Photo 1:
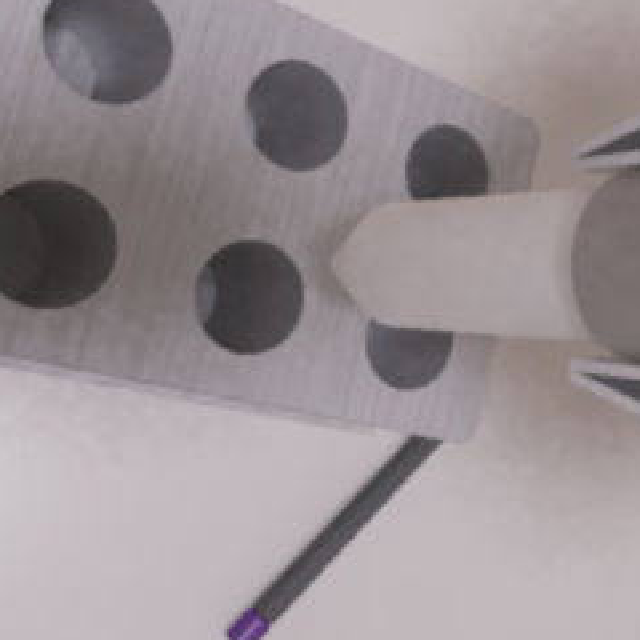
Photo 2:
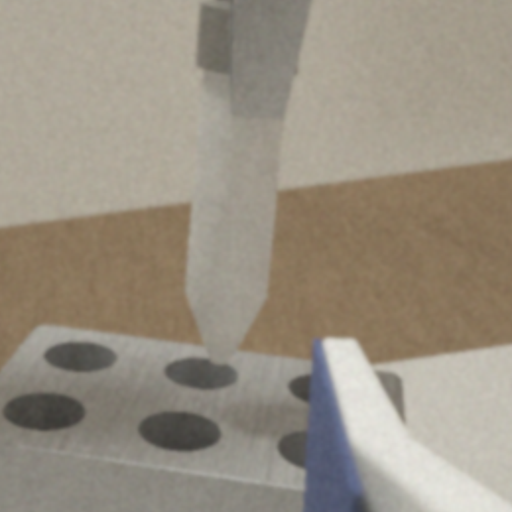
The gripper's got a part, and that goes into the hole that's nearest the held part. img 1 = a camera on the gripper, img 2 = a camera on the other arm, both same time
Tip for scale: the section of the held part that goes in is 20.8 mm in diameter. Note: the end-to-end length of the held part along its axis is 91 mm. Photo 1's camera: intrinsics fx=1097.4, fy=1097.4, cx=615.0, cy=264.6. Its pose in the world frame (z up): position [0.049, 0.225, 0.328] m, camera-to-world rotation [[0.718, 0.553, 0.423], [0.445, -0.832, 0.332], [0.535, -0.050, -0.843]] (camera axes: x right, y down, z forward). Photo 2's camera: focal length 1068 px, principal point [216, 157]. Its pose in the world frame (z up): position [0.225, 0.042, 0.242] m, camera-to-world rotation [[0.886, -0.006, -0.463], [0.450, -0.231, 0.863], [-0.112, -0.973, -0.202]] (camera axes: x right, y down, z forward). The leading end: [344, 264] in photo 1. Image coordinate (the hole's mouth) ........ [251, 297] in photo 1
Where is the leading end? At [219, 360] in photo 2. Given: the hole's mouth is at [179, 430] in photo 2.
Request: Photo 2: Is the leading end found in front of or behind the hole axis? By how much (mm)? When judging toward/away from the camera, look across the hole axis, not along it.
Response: Behind, 7 mm
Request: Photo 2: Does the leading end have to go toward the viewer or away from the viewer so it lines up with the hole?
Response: Toward
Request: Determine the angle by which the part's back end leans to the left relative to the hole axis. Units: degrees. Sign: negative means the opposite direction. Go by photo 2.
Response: 0
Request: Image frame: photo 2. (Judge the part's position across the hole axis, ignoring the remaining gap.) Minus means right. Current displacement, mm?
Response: -9 mm
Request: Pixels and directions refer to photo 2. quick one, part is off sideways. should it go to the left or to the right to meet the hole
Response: to the left
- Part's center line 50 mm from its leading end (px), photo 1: [516, 264]
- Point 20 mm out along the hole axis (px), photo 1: [303, 299]
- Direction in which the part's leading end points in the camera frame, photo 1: [-0.69, 0.00, 0.73]
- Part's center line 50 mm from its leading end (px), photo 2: [236, 173]
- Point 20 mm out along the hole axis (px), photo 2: [185, 358]
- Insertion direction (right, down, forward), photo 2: [-0.08, 0.97, 0.23]
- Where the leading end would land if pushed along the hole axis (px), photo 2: [214, 420]
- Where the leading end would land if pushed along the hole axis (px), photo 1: [299, 264]
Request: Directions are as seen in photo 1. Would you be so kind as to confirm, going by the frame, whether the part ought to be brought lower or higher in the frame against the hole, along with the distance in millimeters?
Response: Lower, 6 mm
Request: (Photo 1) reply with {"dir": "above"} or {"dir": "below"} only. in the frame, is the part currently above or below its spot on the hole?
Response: {"dir": "above"}
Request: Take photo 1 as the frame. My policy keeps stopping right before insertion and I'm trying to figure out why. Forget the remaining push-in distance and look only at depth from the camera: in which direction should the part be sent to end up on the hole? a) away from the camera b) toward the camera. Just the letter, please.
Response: b
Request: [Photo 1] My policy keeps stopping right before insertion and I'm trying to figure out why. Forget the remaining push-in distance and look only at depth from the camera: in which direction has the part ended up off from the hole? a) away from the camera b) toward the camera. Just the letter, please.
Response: a
